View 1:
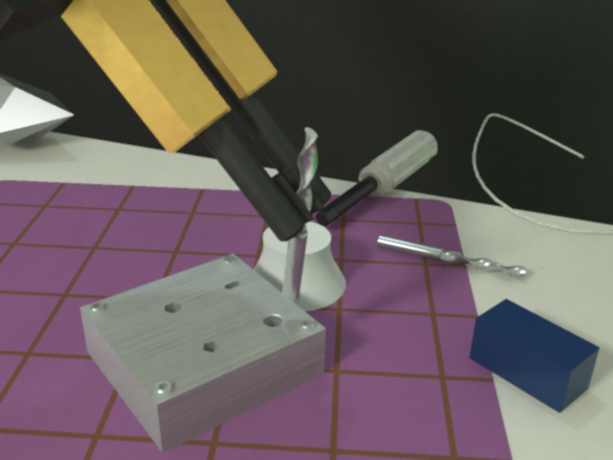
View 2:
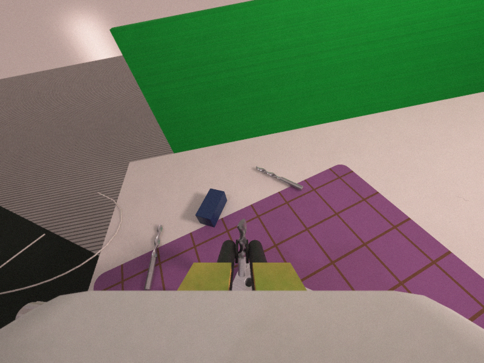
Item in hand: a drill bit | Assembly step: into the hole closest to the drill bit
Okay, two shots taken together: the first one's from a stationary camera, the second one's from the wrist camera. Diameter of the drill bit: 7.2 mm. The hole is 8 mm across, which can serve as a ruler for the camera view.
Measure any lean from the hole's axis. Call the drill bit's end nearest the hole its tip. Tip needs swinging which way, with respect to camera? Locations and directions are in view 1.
Toward the camera.
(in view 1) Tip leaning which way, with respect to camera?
Away from the camera.
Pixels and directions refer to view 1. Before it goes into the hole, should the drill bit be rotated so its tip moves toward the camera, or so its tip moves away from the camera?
It should be rotated so its tip moves toward the camera.
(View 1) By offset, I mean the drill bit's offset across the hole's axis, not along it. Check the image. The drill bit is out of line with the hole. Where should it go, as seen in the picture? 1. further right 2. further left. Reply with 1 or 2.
2
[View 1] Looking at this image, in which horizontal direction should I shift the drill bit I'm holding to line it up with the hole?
To the left.
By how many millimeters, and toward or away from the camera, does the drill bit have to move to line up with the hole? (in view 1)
2.3 mm toward the camera.
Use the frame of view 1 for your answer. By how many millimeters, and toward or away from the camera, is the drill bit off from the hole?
2.3 mm away from the camera.
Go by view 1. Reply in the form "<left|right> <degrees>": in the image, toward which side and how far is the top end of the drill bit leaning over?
right 5
